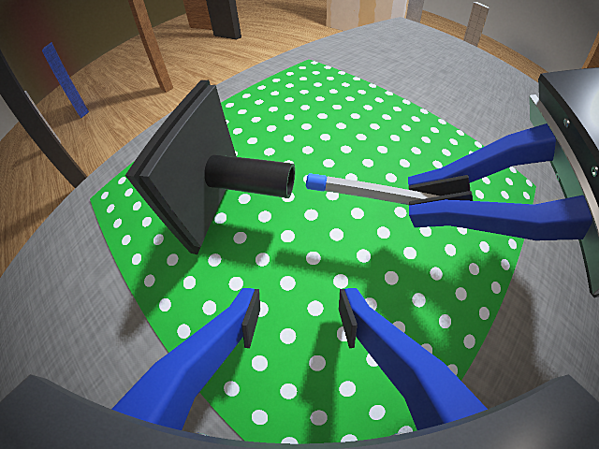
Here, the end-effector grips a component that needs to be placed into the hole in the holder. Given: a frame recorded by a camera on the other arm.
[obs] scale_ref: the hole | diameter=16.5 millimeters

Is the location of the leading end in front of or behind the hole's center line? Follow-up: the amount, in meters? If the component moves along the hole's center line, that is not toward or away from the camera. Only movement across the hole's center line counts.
Unclear from this view: somewhere between 0.0070 m in front and 0.0060 m behind. I'd look again from closer, or from another side.

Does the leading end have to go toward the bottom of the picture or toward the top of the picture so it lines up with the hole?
Down

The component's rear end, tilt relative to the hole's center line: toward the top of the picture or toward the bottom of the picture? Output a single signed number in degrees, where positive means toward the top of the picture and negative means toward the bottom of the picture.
1

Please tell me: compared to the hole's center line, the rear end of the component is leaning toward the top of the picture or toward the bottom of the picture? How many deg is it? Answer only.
Up, 1°
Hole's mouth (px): (291, 181)
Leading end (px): (307, 181)
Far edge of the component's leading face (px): (307, 181)
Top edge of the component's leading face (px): (307, 174)
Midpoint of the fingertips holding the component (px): (411, 201)
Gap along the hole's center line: 0.0096 m
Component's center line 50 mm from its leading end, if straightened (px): (393, 195)
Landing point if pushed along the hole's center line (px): (290, 178)
